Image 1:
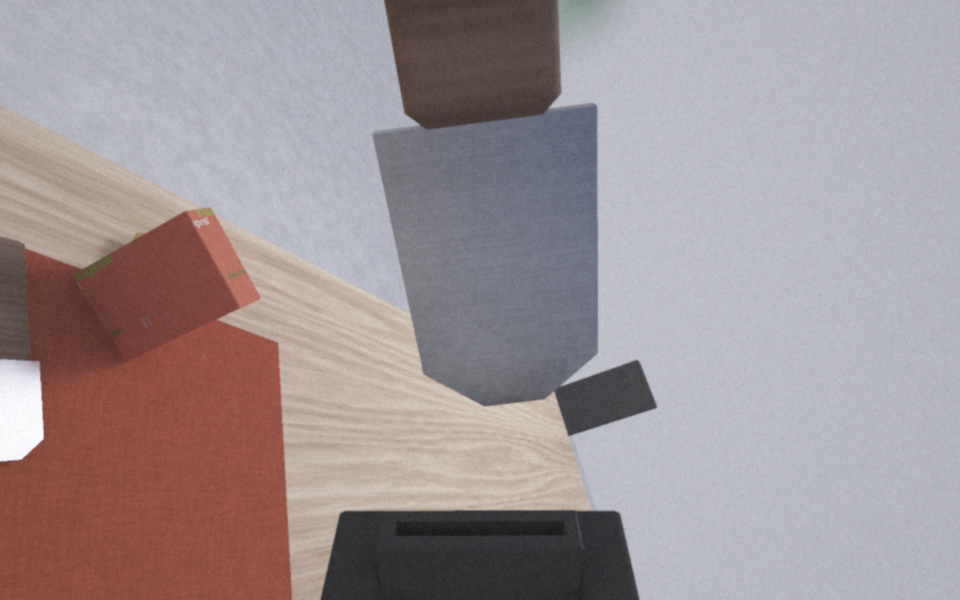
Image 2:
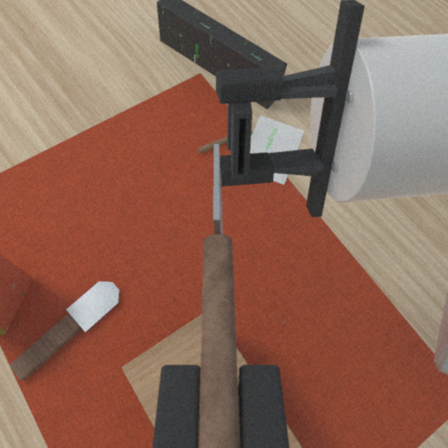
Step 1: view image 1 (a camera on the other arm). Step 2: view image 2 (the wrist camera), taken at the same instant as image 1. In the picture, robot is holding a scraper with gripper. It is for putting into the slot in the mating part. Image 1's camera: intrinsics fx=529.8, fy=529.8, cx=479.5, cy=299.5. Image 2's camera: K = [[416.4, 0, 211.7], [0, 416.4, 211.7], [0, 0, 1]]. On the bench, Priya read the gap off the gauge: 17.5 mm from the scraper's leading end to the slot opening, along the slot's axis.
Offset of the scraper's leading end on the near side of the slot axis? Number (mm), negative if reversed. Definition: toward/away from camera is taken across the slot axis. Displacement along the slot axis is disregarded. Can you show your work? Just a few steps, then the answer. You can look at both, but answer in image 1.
Image 1: leading end at (514, 401), slot at (479, 528)
Image 2: leading end at (218, 159), slot at (241, 148)
Let g be the gap along the axis, d the offset away from image 1's camera, and s the offset to the right in image 1
s ≈ 5.0 mm
In image 1 it looks 18.3 mm out along the axis: 0.6 g + 0.8 d - 0.04 s = 18.3
In image 2 it looks -9.1 mm across the axis (right is positive): -0.99 d + 0.16 s = -9.1
Solving: g = 17.5 mm, d = 10.0 mm
Final answer: -10.0
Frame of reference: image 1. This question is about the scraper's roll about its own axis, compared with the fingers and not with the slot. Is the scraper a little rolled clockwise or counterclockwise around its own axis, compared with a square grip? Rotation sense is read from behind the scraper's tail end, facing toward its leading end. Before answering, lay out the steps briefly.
Across its leading end, its midline runs from (484, 404) to (544, 397)
Square in the fingers, that would run from (484, 404) to (544, 398)
So it's rolled about 2° counterclockwise
Final answer: counterclockwise
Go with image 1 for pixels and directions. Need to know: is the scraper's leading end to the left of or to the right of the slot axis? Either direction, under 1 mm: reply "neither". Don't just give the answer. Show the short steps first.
Leading end at (514, 401), slot at (479, 528)
Gap along the axis ≈ 17.5 mm
Pushed straight in, it lands at (511, 478)
Its miss has a component of 30.1 px right
Scale that way ≈ 6.06 px/mm
Offset = 30.1 / 6.06 = 5.0 mm
Final answer: right
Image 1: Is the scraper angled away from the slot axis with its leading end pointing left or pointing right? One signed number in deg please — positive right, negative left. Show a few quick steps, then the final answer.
Leading end at (514, 401)
50 mm back along its center line: (476, 53)
If it were straight, that would be at (529, 49)
The difference has a component of 52.3 px left
At about 9.15 px/mm, that's 52.3 / 9.15 = 5.7 mm
Its tail end leans asin(5.7 / 50) = 7° that way, so its leading end points right
Final answer: 7
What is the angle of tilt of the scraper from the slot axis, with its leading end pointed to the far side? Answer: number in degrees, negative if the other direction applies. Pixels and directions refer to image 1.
0
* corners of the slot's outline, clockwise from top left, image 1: (395, 521), (564, 520), (566, 535), (393, 536)
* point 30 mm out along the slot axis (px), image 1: (479, 377)
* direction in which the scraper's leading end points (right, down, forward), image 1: [0.11, 0.86, 0.50]
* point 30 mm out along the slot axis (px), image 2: (245, 190)
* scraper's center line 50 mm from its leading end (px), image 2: (219, 267)
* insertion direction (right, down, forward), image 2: [0.01, -0.63, 0.78]
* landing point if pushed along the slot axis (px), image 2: (217, 136)
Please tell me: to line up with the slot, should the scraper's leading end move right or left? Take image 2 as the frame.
right
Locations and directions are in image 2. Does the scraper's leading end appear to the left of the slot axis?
yes
